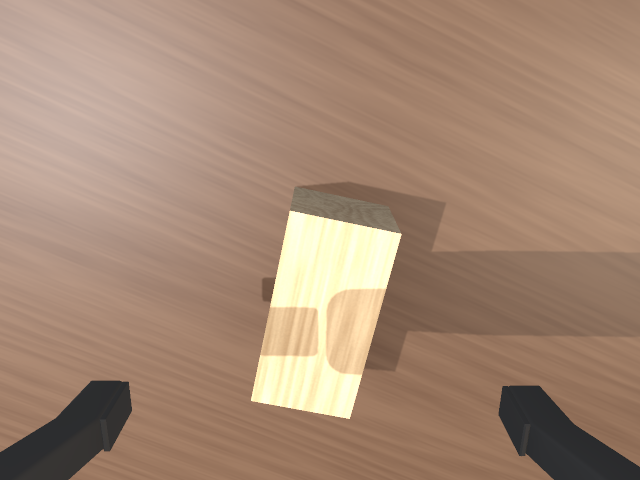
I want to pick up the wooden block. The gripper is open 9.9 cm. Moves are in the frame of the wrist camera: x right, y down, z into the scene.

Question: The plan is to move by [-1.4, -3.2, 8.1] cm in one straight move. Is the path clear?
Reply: No.

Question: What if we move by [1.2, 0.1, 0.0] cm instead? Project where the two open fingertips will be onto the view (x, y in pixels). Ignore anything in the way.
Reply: [174, 399] and [543, 404]
